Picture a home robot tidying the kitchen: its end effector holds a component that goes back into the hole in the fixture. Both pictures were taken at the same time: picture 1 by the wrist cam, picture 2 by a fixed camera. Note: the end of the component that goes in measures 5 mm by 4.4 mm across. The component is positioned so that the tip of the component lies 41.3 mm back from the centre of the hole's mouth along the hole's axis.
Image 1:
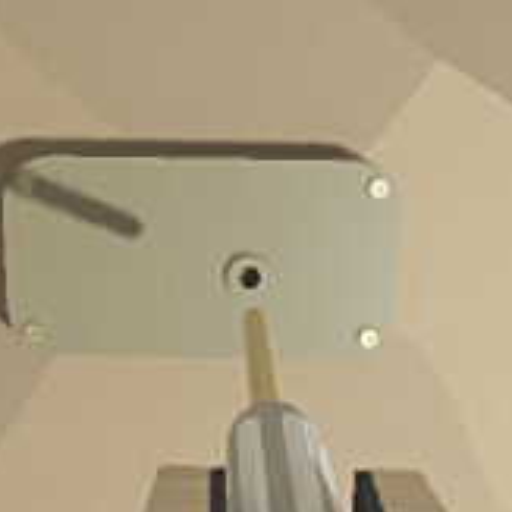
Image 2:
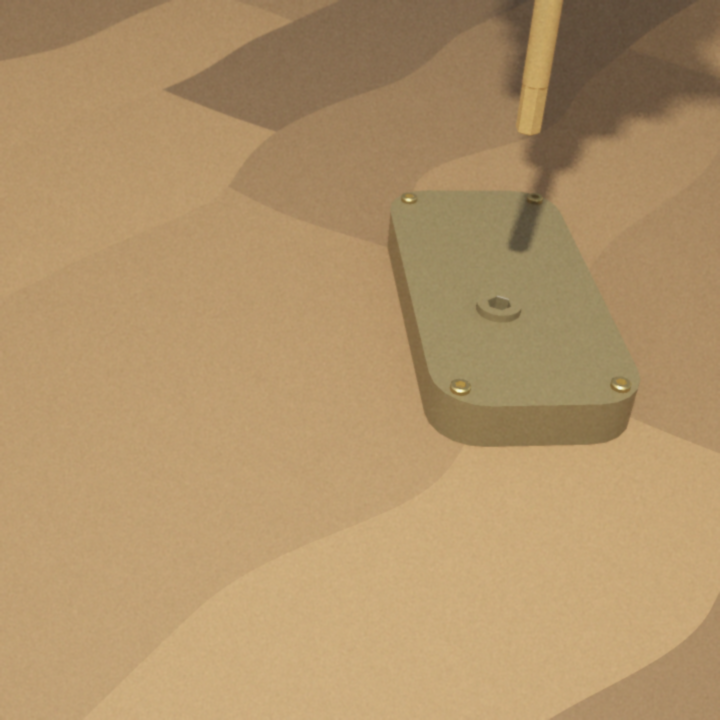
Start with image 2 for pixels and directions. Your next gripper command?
It's lined up and straight, so slide it straight in.
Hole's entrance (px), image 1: (249, 277)
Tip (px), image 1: (254, 318)
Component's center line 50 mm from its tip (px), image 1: (264, 387)
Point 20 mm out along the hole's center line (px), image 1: (251, 296)
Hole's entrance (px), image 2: (499, 302)
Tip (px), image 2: (527, 130)
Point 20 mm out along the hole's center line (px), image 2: (512, 224)
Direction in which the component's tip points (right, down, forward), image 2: [-0.06, 0.80, 0.60]
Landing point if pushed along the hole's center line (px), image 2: (499, 302)
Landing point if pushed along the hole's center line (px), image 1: (249, 277)
